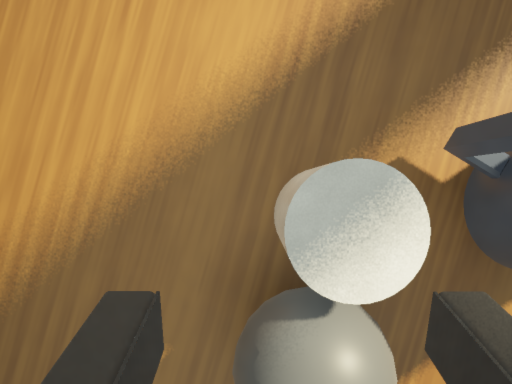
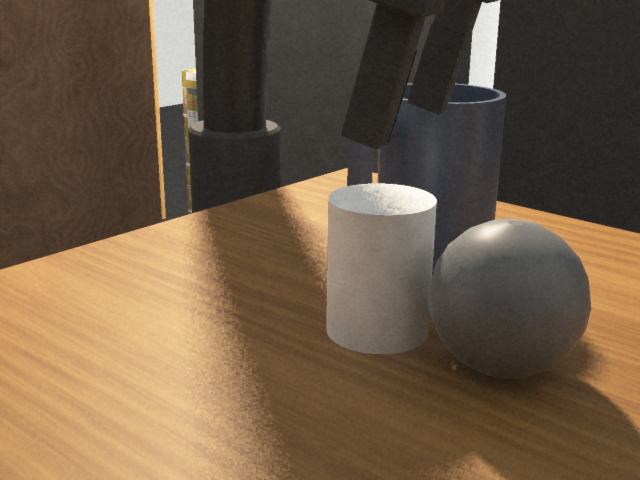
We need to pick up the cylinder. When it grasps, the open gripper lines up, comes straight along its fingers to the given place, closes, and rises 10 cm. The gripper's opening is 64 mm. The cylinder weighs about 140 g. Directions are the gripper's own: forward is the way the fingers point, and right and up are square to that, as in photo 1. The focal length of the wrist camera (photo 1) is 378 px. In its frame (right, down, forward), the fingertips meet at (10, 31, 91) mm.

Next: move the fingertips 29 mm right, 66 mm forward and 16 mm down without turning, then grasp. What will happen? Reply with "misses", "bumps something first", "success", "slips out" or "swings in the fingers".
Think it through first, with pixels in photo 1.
Open fingertips: (270, 258) and (423, 258)
Their height above the table: 47 mm
Way in: clear.
The fingers overlap it by 26 mm from their tips.
Width at the pads: 50 mm
Once gripped, the pads press on it about 15° from head-on.
Weight: about 140 g
Center of mass: (336, 222)
The pads can hold that.
Answer: success

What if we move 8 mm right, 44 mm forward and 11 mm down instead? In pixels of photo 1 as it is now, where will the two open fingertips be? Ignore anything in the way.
(214, 272) and (392, 273)

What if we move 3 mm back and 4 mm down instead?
(159, 342) and (432, 343)

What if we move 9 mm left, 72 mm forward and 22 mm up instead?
(178, 166) and (335, 166)
